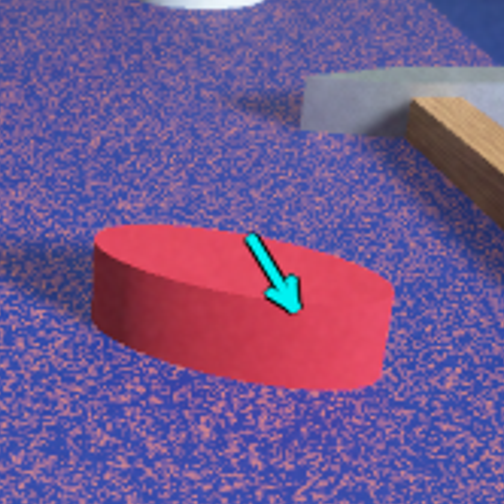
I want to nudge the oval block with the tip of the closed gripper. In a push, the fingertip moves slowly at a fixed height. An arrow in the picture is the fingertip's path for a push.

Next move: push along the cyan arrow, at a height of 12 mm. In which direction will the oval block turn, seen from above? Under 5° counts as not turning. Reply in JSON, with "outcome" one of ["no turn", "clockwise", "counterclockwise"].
{"outcome": "clockwise"}
